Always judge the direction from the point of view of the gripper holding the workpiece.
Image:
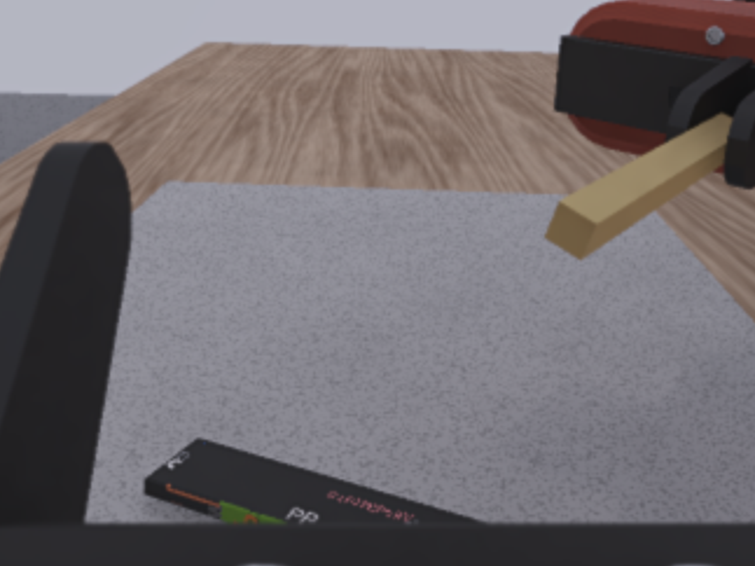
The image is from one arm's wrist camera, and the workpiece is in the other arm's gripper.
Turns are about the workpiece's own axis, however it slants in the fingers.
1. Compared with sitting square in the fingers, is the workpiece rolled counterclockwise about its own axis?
Yes

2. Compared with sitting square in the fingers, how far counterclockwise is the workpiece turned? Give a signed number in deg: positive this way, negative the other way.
17
